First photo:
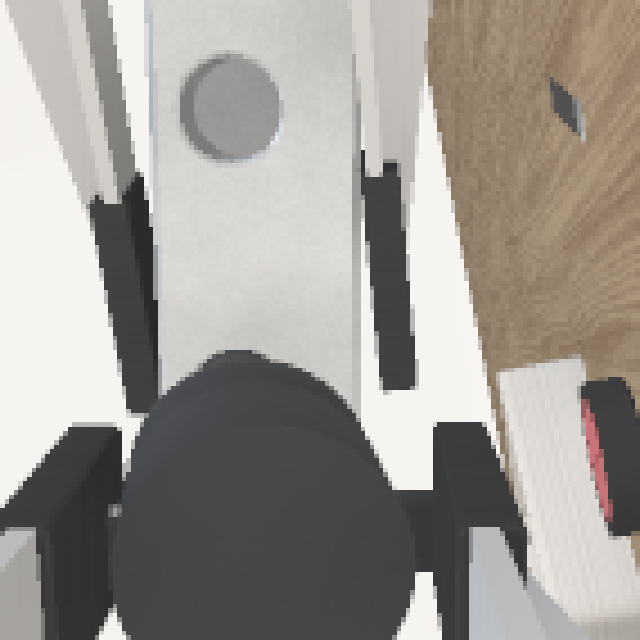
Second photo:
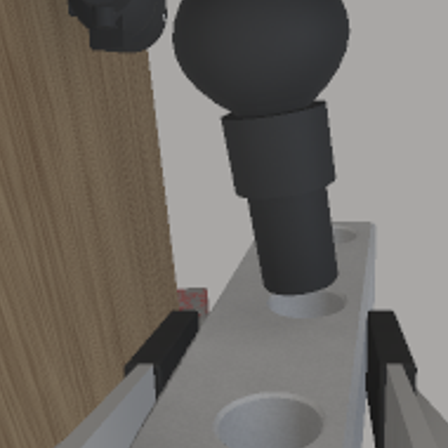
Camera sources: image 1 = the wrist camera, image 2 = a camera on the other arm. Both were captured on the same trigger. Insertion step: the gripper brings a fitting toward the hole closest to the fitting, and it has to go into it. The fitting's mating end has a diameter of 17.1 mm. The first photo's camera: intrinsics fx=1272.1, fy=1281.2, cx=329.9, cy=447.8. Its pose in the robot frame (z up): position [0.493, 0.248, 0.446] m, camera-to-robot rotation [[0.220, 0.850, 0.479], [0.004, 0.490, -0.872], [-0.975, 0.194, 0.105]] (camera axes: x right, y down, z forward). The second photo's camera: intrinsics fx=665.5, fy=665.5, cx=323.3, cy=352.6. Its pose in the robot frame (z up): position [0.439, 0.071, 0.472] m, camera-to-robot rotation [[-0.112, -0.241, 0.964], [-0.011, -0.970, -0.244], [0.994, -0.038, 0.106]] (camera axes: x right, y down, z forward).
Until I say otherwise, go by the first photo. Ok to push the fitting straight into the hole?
No. Tilt the fitting's back end 7° left, pivoting on its tip. Shift the fitting 0.9 mm left and 2.3 mm down in the image. Then guide it straight in.
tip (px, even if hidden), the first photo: x=239, y=396
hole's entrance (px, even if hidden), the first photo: x=237, y=401
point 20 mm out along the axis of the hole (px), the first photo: x=226, y=429
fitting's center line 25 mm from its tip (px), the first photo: x=244, y=433
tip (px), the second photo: x=301, y=281
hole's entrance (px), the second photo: x=307, y=301
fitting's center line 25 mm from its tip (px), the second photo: x=283, y=169
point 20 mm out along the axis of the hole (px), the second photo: x=304, y=217
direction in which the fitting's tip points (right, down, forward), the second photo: [0.14, 0.88, 0.45]
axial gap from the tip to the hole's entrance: 5.8 mm
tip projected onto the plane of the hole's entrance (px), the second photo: x=302, y=305
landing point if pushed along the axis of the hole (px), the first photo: x=241, y=388
